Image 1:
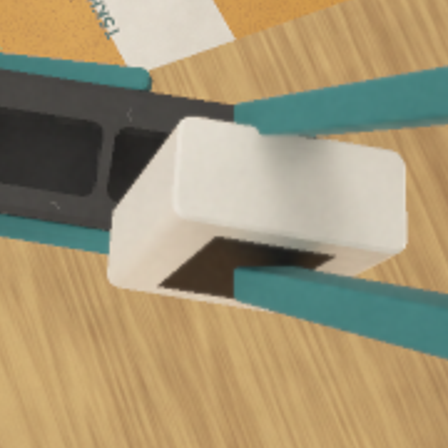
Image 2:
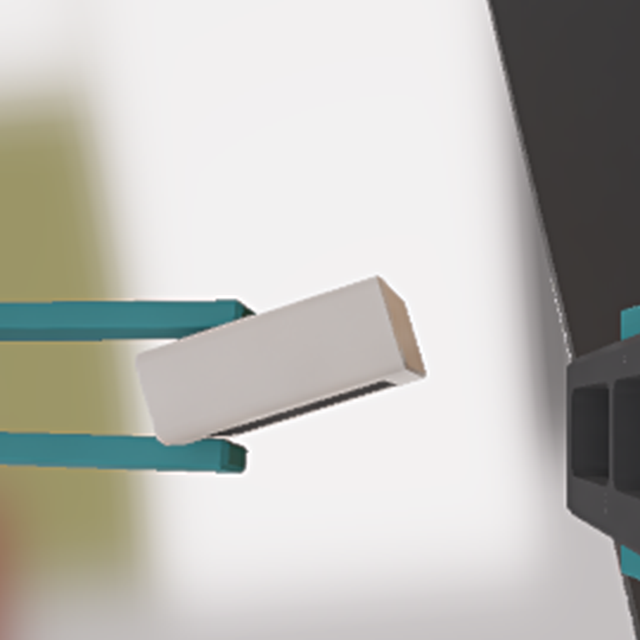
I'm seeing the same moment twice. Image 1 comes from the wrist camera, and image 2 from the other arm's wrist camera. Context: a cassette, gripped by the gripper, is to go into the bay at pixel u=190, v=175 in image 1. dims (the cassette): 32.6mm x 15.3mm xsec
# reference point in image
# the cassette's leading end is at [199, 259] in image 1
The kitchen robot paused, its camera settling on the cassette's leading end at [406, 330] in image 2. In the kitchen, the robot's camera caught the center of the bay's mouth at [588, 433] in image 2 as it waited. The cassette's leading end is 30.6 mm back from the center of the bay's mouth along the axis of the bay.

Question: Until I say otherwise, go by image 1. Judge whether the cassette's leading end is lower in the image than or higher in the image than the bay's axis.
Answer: lower
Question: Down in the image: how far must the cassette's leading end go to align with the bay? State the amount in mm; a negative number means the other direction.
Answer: -16.9
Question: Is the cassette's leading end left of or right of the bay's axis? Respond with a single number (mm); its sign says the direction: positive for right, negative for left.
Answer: -3.5
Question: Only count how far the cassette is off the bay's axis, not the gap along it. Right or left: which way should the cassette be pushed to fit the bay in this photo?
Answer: It should be pushed to the right.
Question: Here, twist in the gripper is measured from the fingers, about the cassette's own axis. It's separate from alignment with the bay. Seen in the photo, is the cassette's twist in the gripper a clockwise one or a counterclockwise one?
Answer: It's a clockwise twist.
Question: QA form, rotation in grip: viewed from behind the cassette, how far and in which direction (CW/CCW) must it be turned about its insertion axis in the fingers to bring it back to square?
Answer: 10.0° CCW
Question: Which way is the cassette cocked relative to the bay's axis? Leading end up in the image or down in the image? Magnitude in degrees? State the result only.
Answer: 15.7 degrees down
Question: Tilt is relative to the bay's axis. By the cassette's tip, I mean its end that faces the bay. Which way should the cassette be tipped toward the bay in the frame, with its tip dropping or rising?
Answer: rising
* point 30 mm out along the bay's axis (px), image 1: [217, 163]
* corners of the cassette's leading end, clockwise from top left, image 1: [116, 206], [287, 235], [285, 312], [108, 283]
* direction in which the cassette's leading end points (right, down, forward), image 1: [-0.10, 0.34, 0.93]
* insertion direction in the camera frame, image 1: [0.06, 0.08, 1.00]
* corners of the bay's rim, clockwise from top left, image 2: [571, 388], [609, 380], [609, 488], [571, 475]
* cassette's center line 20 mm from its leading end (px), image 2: [295, 365]
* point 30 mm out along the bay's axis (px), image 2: [410, 433]
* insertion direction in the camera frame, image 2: [1.00, 0.00, -0.01]
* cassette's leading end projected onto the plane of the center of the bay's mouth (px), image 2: [589, 330]
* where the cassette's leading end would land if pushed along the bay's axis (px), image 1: [174, 256]
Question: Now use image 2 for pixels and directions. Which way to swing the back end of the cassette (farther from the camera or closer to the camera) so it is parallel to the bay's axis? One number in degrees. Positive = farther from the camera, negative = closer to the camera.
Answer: -5.6
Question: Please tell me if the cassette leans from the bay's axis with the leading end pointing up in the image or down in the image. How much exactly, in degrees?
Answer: 17.2 degrees up
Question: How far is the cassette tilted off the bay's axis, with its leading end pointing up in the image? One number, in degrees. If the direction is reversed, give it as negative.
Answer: 17.2
